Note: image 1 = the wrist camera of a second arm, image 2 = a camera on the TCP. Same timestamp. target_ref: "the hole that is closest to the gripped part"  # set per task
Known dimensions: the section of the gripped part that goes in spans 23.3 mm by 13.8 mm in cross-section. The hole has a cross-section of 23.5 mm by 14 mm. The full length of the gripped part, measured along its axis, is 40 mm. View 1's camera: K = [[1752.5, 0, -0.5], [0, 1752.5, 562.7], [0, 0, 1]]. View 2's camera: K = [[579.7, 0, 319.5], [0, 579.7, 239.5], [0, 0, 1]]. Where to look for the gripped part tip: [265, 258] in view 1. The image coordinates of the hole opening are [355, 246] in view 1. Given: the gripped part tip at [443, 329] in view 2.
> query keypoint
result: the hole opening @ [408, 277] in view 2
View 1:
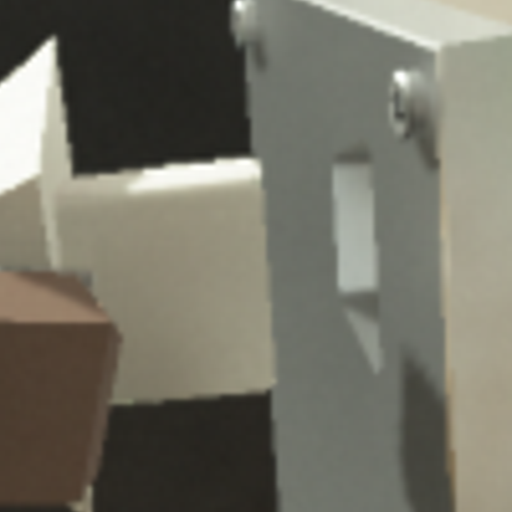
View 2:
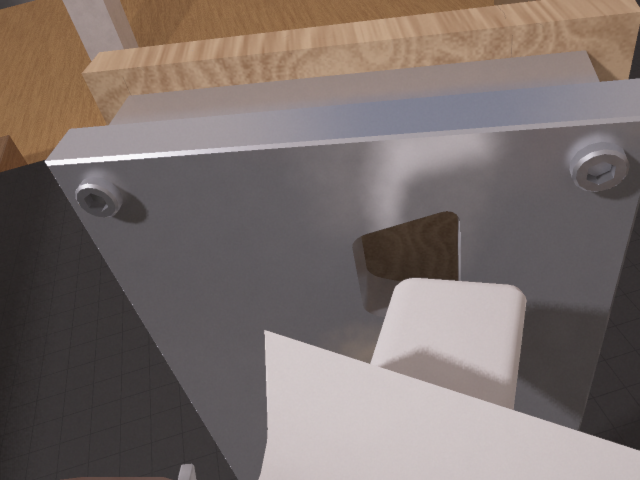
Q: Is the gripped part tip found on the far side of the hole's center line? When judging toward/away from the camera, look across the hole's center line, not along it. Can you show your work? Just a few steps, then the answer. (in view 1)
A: View 1: tip at [265, 258], hole at [355, 246]
View 2: tip at [443, 329], hole at [408, 277]
Let g be the gap along the axis, d the offset away from view 1's camera, and s the offset downward in view 1
s ≈ -0.3 mm
In view 1 it looks 8.6 mm out along the axis: 0.97 g + 0.26 d = 8.6
In view 2 it looks 4.4 mm across the axis (right is positive): -0.94 d + 0.34 s = 4.4
Solving: g = 10.1 mm, d = -4.8 mm
=> No
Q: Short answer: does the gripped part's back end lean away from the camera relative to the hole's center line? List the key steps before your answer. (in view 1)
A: If it were straight, the gripped part would be seen about 78° from end-on
It's seen about 89° from end-on
Its back end leans 89 - 78 = 11° away from the camera, so its tip points towards the camera
=> Yes
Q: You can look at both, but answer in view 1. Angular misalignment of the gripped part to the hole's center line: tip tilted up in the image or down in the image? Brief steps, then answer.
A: Tip at [265, 258]
10 mm back along its center line: [163, 268]
If it were straight, that would be at [165, 274]
The difference has a component of 6.1 px up in the image
At about 10.31 px/mm, that's 6.1 / 10.31 = 0.6 mm
Its back end leans asin(0.6 / 10) = 3° that way, so its tip points down in the image
=> Down
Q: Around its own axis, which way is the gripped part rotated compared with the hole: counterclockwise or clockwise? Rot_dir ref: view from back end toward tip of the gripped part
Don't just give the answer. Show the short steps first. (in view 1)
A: Across its tip, its midline runs from [259, 155] to [272, 353]
Matched to the hole, that would run from [258, 146] to [273, 364]
So it's rolled about 14° clockwise
=> Clockwise
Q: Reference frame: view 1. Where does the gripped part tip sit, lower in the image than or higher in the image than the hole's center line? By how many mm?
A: 0.3 mm higher
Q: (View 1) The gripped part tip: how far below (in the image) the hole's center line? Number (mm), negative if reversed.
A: -0.3
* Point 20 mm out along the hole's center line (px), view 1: [160, 278]
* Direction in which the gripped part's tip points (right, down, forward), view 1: [0.99, -0.08, -0.15]
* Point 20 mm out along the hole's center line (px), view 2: [406, 408]
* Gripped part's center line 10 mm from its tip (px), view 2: [427, 400]
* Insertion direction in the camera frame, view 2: [0.12, -0.70, 0.71]
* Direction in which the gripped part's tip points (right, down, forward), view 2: [0.32, -0.69, 0.65]
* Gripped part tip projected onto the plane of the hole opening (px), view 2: [441, 268]
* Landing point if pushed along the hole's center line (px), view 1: [367, 241]
